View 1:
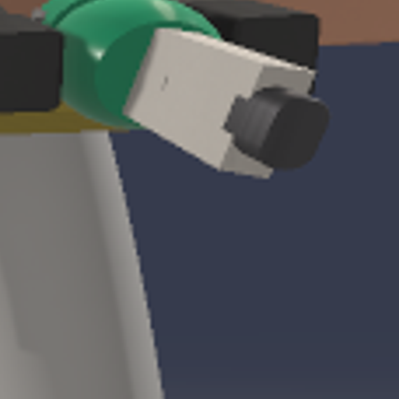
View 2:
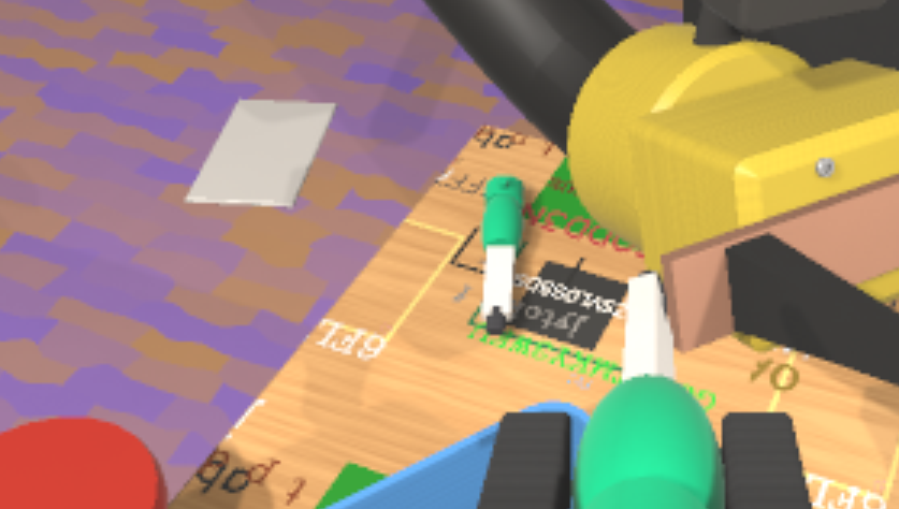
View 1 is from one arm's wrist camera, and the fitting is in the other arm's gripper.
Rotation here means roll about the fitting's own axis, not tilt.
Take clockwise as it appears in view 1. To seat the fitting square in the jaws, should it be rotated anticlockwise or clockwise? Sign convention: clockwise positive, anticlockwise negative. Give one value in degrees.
-15

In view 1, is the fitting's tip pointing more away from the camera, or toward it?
Toward

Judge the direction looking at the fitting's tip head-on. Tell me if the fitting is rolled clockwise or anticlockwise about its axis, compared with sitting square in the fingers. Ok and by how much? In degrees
15° clockwise
